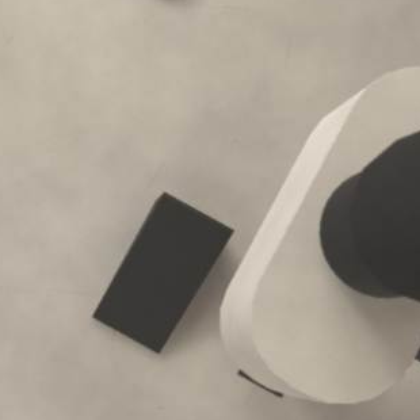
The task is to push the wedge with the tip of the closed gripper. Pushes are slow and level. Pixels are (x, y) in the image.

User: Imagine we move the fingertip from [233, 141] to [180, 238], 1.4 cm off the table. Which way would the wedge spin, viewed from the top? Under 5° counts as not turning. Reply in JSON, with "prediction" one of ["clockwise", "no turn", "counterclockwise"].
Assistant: {"prediction": "no turn"}
